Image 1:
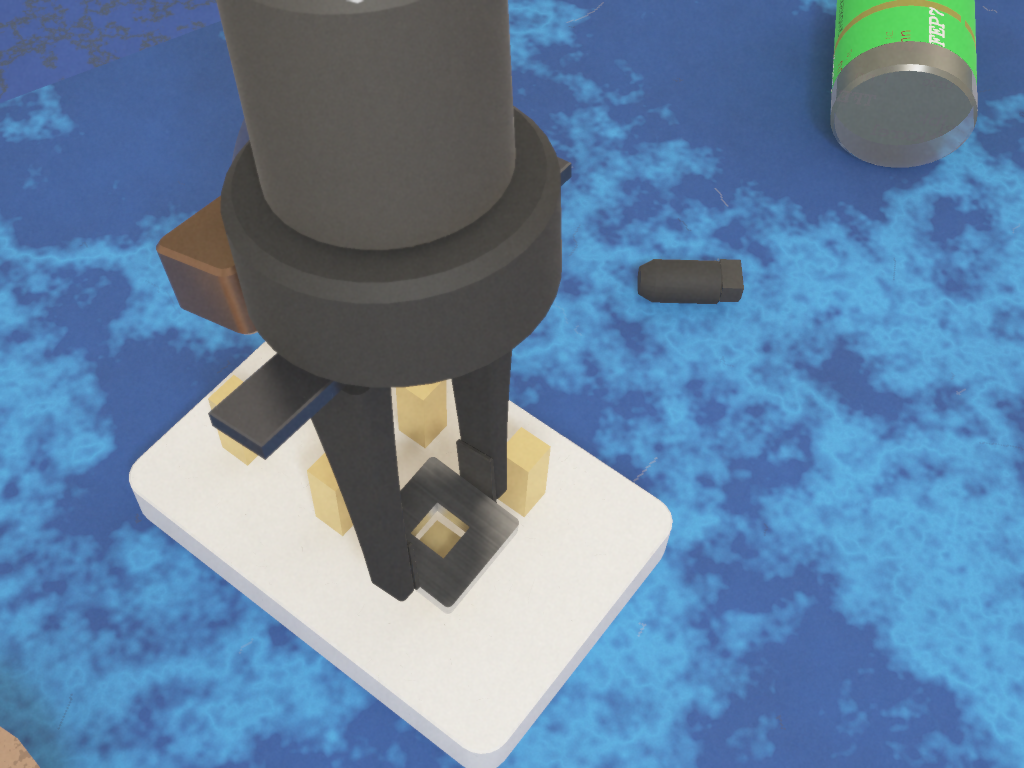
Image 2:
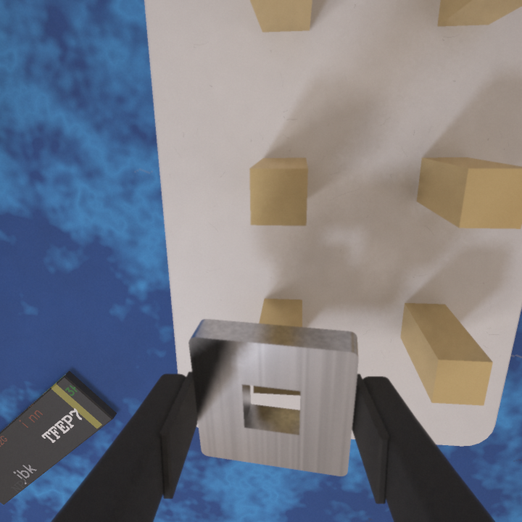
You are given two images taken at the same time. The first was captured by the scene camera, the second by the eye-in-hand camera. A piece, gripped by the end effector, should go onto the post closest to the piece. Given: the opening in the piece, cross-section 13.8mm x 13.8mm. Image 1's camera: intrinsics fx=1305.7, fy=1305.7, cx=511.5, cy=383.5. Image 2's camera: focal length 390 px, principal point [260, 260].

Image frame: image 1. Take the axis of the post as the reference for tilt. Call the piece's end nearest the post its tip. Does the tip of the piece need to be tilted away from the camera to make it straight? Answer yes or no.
no
